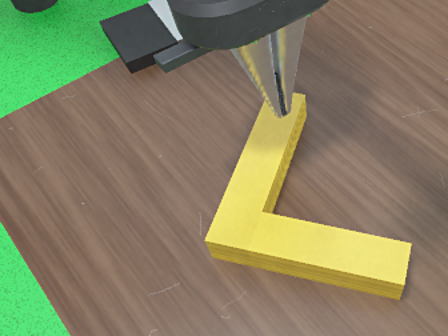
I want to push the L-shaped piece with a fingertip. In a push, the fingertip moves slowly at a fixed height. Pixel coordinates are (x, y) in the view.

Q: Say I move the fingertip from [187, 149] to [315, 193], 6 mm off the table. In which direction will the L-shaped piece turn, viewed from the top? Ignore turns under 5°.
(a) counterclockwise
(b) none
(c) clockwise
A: c
